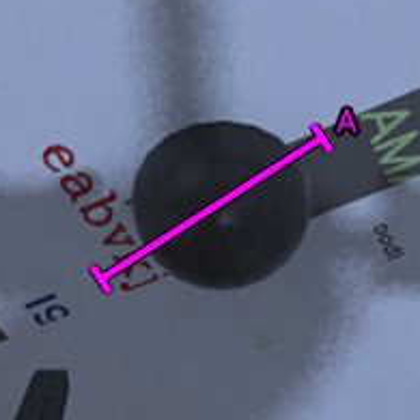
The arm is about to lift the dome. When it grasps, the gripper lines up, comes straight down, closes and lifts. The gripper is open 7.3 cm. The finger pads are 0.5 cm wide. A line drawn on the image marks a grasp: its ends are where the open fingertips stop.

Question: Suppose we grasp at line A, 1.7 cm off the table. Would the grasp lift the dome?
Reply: No
